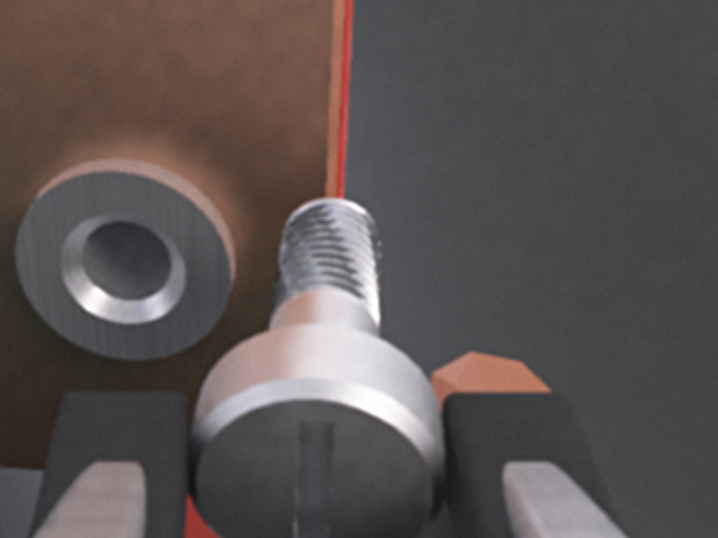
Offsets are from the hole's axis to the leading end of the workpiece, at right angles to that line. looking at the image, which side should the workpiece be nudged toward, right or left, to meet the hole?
left
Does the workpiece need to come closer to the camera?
No.
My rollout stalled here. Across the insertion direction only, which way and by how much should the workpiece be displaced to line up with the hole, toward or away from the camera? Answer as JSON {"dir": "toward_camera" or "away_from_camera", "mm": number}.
{"dir": "away_from_camera", "mm": 15.9}
